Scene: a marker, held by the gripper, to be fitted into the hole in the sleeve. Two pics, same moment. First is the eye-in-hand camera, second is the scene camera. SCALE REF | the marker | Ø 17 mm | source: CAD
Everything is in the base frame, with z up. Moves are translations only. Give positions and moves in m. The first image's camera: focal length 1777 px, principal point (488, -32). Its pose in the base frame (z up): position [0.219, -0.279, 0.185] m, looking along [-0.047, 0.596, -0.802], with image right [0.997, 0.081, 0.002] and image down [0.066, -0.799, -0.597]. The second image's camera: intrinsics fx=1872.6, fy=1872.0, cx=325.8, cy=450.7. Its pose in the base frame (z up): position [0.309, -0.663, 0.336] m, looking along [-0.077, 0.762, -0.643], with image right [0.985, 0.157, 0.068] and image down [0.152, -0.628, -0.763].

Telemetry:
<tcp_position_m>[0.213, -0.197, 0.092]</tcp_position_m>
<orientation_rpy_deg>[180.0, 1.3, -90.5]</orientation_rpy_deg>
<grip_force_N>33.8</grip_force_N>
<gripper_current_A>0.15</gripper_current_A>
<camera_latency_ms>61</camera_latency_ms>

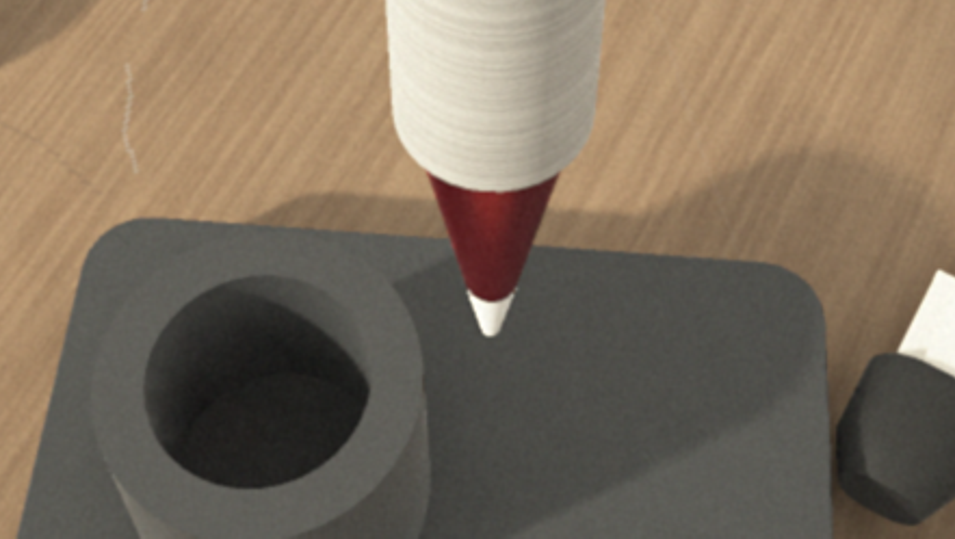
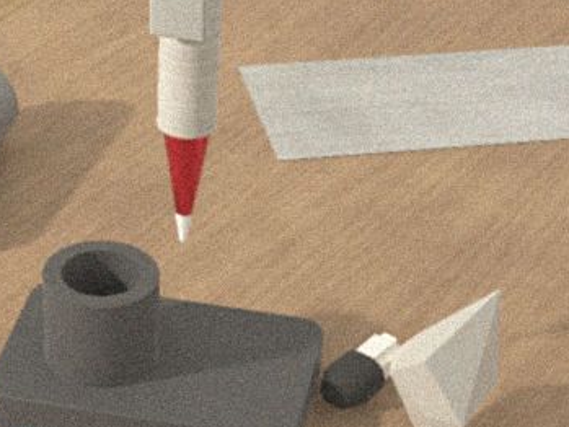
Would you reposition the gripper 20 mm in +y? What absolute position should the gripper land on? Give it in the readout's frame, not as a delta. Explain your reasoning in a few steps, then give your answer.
Now at [0.213, -0.197, 0.092]
Move by [0.000, 0.020, 0.000]
x: 0.213 + 0.000 = 0.213
y: -0.197 + 0.020 = -0.177
z: 0.092 + 0.000 = 0.092
Answer: [0.213, -0.177, 0.092]
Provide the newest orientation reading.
[180.0, 1.3, -90.5]
